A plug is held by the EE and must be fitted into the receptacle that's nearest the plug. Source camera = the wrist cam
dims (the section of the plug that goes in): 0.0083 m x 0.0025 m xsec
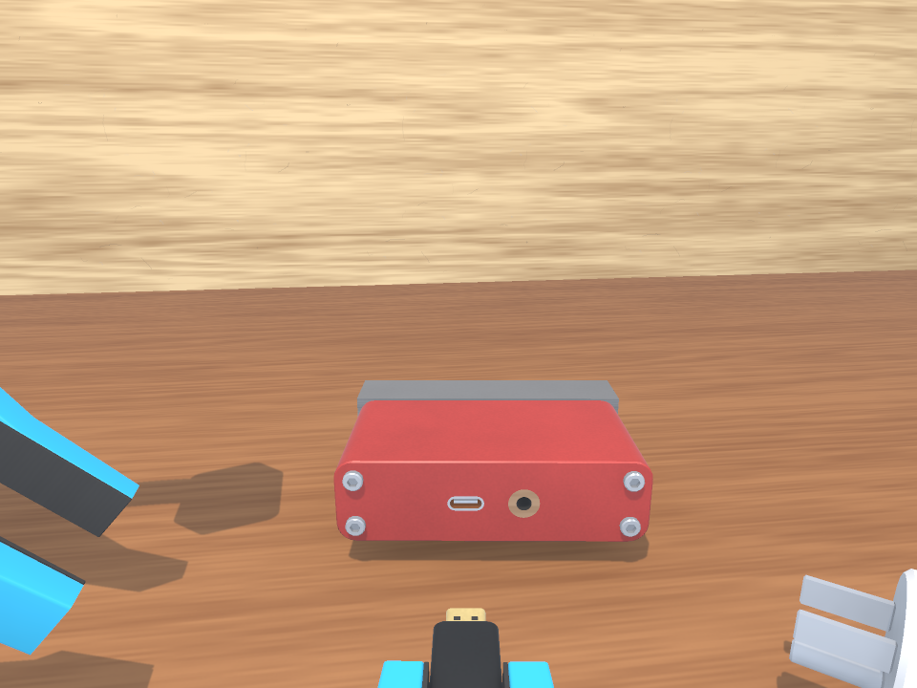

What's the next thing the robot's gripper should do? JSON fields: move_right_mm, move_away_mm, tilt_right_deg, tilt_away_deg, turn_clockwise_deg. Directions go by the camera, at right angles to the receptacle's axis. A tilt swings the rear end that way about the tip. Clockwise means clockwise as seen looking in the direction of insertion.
{"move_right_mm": 0.0, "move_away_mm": 0.0, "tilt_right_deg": 0, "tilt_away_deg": 0, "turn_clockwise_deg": 0}
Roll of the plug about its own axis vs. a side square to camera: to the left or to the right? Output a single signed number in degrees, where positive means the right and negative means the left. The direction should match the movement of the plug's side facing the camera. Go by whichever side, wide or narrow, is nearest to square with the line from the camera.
0
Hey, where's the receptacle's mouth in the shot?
[465, 503]
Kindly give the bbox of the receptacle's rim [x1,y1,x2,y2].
[449, 498, 481, 508]
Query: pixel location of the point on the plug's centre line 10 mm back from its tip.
[465, 647]
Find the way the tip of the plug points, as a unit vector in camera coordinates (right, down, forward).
[0.01, -0.28, 0.96]
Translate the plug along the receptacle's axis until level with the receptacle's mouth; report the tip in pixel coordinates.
[465, 503]
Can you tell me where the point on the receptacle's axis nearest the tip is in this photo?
[465, 612]
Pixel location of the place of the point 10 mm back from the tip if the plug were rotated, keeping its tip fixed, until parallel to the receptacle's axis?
[465, 647]
